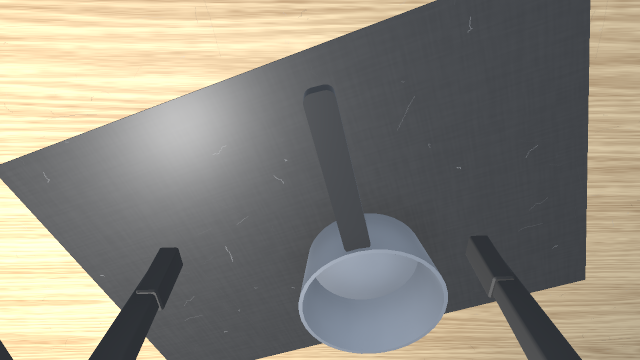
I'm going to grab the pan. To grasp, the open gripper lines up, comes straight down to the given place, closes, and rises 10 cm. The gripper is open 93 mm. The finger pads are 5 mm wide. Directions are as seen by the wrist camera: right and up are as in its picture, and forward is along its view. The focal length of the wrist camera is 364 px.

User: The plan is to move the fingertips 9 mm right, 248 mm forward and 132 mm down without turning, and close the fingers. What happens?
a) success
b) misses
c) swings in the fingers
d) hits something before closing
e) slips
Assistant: c

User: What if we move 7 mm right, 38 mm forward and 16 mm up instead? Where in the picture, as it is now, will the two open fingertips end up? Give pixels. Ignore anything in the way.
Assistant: (230, 199) and (446, 191)

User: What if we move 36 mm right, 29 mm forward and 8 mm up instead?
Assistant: (296, 221) and (526, 212)
